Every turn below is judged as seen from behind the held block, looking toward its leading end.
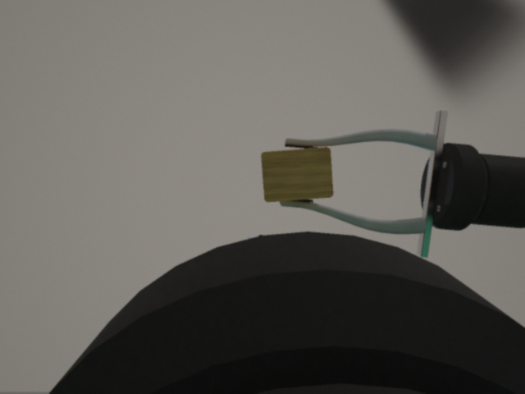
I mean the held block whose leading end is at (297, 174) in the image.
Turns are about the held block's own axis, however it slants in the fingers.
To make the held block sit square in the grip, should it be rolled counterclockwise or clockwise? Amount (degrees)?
counterclockwise, 9 degrees
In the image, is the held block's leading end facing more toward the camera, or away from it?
toward
